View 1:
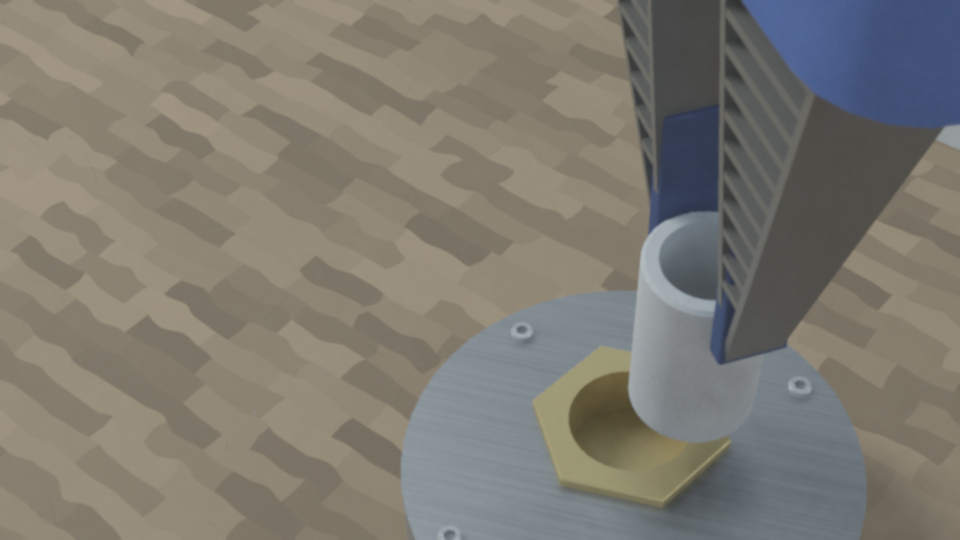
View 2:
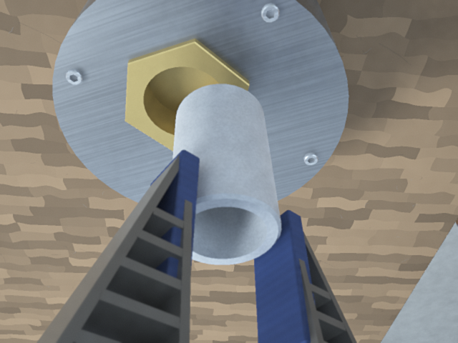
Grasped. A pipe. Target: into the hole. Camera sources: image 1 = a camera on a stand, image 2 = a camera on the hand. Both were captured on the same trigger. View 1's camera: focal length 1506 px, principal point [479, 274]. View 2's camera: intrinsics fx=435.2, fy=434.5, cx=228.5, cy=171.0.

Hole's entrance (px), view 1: [630, 419]
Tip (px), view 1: [691, 389]
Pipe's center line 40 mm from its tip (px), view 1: [706, 287]
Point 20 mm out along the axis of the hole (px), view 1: [634, 370]
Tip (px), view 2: [220, 121]
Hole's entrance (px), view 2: [185, 104]
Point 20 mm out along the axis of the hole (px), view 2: [180, 135]
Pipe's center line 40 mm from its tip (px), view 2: [223, 207]
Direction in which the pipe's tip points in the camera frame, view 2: [-0.04, -0.70, 0.71]
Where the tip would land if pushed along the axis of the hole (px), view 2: [220, 94]
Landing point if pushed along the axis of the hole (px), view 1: [686, 432]

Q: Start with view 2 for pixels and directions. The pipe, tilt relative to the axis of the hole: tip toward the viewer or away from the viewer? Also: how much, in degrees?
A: Toward, 2 degrees

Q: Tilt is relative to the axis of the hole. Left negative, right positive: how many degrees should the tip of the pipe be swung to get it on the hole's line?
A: 2°

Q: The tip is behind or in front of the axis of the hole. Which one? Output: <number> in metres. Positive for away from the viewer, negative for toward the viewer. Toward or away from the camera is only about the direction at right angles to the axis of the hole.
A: -0.0058

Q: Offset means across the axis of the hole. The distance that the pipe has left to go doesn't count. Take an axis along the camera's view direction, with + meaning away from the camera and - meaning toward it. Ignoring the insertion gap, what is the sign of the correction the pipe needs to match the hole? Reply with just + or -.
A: +

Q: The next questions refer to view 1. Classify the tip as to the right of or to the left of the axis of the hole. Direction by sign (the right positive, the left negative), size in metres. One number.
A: +0.0145

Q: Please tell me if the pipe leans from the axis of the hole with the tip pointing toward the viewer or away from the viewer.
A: Away

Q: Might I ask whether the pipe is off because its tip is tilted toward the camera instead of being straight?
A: No

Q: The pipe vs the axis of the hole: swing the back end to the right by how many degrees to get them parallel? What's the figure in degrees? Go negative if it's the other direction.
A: -1

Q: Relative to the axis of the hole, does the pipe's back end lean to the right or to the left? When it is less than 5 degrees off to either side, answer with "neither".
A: neither

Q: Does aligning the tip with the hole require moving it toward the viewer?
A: No

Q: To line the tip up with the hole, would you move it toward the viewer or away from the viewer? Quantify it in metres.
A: Away, 0.0022 m
